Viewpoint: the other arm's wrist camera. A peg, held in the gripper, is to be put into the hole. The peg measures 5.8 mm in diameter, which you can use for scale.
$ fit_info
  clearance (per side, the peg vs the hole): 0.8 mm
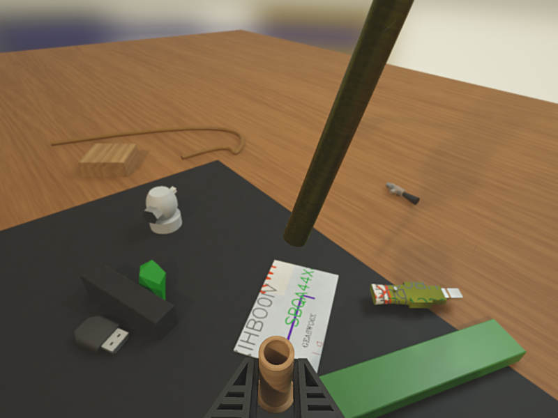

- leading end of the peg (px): (294, 238)
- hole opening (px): (276, 351)
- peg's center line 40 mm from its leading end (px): (366, 65)
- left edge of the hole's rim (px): (263, 350)
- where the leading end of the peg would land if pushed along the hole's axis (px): (288, 325)
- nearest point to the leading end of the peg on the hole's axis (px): (279, 265)

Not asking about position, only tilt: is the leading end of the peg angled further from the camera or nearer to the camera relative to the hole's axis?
nearer

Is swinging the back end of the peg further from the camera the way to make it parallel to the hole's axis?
no

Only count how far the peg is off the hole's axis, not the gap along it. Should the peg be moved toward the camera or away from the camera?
toward the camera

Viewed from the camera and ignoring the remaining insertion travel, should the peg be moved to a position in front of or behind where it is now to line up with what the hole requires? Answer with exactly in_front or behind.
in_front

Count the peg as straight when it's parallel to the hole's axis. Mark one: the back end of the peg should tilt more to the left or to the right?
left
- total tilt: 14.5°
